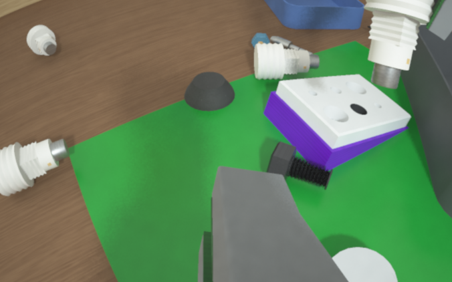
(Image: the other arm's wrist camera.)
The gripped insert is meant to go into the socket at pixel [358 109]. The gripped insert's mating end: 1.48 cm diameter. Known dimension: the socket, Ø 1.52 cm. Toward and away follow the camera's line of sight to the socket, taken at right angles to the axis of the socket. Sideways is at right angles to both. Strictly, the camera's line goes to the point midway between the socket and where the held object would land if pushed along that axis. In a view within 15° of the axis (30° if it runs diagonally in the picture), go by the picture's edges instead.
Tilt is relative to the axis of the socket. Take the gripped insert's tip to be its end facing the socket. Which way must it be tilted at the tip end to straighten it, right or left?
left

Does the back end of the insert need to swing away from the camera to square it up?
No

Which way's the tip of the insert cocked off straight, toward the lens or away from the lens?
Toward

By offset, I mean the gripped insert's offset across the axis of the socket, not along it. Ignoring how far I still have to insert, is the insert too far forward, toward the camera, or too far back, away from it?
It's too far forward.
